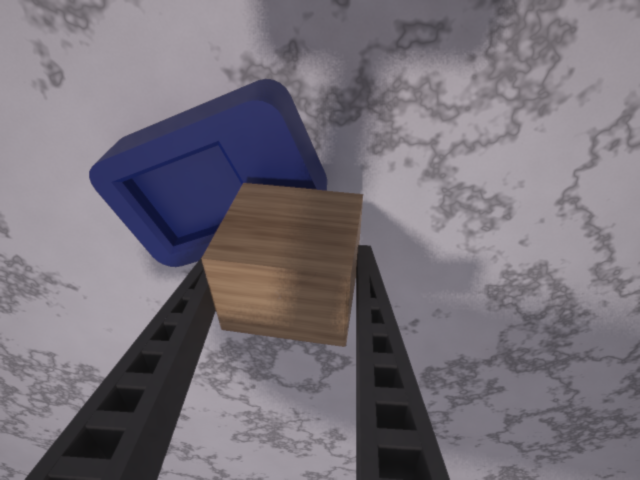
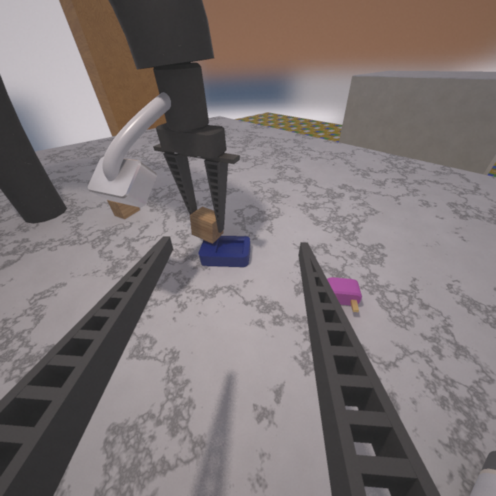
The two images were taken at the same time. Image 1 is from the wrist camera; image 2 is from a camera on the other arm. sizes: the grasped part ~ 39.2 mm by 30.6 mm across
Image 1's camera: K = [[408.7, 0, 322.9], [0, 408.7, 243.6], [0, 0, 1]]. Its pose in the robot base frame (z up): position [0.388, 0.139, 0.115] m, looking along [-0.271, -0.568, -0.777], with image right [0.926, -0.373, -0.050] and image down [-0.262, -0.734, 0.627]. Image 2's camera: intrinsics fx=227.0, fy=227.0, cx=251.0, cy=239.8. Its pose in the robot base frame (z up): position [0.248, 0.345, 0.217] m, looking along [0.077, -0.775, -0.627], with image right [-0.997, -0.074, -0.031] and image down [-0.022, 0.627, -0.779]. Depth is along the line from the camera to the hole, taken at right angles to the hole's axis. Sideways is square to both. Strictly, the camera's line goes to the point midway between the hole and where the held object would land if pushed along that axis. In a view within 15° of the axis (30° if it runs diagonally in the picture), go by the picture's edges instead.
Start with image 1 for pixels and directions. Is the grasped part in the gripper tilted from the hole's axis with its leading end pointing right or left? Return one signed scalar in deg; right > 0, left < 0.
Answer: +5
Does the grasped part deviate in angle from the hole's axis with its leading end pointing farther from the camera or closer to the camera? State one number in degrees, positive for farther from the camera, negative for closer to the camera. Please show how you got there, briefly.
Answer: If it were straight, the grasped part would be seen about 36° from end-on
It's seen about 41° from end-on
Its rear end leans 41 - 36 = 5° farther from the camera, so its leading end points closer to the camera
So: -5
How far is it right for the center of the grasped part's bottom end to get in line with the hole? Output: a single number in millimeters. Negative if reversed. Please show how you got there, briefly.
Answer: Leading end at (304, 223), hole at (191, 203)
Gap along the axis ≈ 7.1 mm
Pushed straight in, it lands at (305, 212)
Its miss has a component of 110.6 px right
Scale that way ≈ 2.83 px/mm
Offset = 110.6 / 2.83 = 39.1 mm
So: -39.1
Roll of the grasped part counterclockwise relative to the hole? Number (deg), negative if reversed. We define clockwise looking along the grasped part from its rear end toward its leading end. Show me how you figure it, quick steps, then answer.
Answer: Across its leading end, its midline runs from (251, 218) to (358, 229)
Matched to the hole, that would run from (258, 234) to (355, 212)
So it's rolled about 22° clockwise
So: -22
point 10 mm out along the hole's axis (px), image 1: (183, 219)
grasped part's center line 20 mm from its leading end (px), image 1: (291, 263)
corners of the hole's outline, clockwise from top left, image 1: (119, 185), (216, 147), (261, 221), (171, 249)
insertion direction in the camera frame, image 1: [0.05, -0.63, 0.78]
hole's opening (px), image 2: (229, 245)
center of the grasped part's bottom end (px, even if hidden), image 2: (207, 234)
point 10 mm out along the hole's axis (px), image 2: (229, 240)
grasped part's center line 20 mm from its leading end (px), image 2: (207, 224)
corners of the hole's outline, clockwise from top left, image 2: (218, 238), (243, 239), (241, 252), (214, 252)
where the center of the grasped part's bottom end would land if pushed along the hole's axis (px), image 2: (208, 237)
